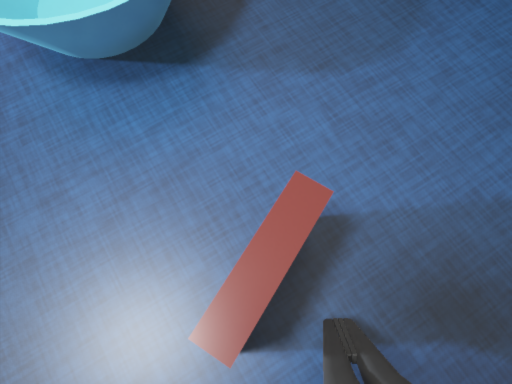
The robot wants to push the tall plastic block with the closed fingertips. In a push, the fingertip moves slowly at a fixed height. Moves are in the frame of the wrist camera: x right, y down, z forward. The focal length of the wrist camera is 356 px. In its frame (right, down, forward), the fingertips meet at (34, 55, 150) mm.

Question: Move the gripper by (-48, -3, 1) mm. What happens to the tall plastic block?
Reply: It slides, and turns clockwise by about 25° (seen from above).

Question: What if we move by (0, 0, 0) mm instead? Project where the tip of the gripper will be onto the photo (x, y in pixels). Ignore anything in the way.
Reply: (337, 322)
